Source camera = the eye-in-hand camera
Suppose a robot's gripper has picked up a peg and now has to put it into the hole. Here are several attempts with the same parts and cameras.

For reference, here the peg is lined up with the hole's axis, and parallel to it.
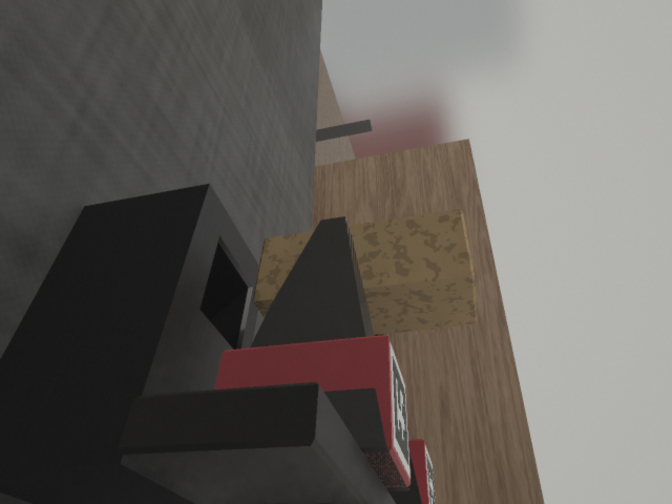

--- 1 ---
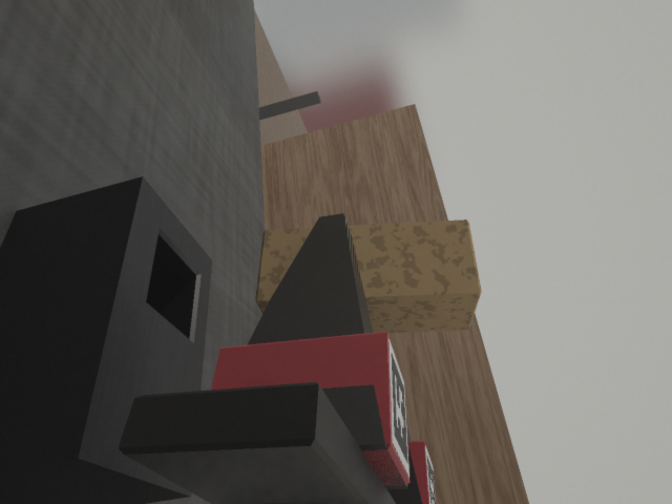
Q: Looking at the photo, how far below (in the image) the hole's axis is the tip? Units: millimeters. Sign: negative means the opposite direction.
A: 4.8
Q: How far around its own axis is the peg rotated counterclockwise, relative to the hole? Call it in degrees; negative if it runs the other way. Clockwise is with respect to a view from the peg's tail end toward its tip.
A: 3
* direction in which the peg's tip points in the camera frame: [-1.00, 0.05, 0.09]

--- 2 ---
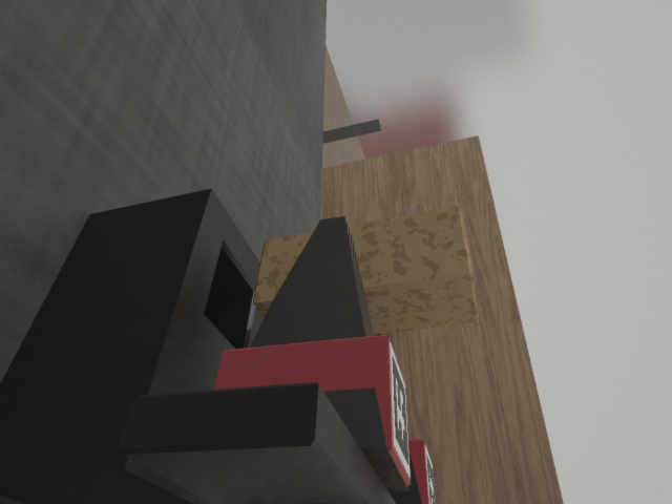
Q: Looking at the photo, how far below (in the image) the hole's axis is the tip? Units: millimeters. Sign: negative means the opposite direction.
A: -0.5
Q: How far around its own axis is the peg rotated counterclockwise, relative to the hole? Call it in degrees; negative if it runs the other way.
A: 0
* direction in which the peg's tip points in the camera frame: [-0.96, 0.16, 0.24]

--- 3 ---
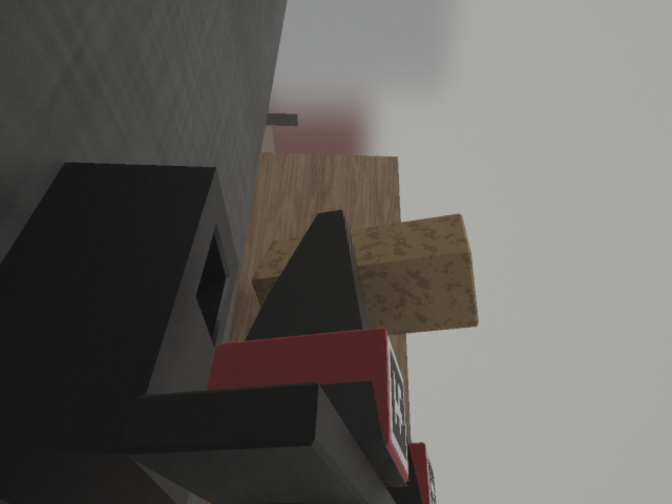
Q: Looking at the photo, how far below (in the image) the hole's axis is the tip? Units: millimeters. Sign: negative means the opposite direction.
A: 1.1
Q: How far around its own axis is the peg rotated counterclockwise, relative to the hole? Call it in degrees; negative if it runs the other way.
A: -21
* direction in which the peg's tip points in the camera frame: [-0.97, 0.13, 0.22]

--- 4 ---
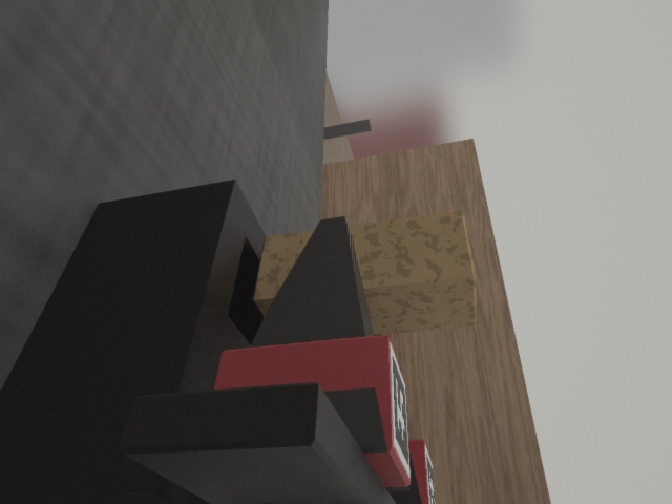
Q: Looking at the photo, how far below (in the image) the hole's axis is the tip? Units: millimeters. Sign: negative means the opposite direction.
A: -2.2
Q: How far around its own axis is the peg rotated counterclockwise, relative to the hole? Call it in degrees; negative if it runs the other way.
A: 0
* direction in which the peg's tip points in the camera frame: [-0.97, 0.12, 0.20]

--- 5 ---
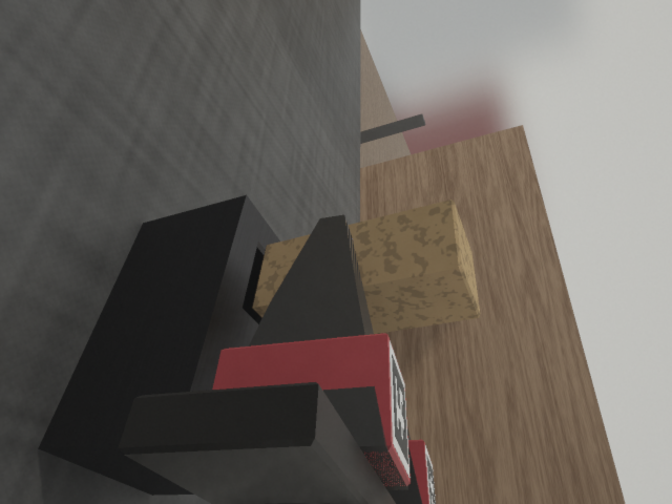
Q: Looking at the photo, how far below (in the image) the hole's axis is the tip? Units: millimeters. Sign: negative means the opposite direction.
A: 0.6
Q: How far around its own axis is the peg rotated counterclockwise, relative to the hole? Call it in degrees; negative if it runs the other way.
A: 0
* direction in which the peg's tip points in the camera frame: [-0.91, 0.21, 0.36]

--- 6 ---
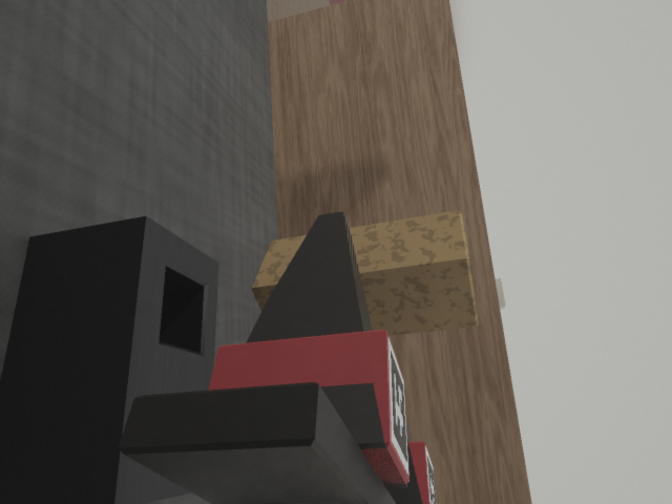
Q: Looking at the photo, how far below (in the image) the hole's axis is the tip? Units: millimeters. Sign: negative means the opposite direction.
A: -1.8
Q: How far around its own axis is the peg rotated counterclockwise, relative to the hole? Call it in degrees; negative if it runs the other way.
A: -34
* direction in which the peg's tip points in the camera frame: [-0.96, 0.15, 0.26]

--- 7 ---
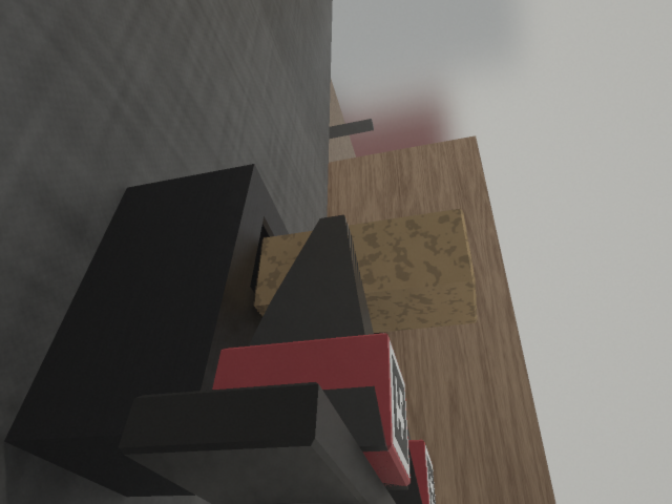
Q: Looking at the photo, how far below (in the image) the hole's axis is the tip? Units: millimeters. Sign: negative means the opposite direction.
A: 3.6
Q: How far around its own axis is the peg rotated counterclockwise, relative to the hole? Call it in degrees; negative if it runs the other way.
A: 5
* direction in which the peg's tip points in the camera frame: [-0.97, 0.13, 0.22]
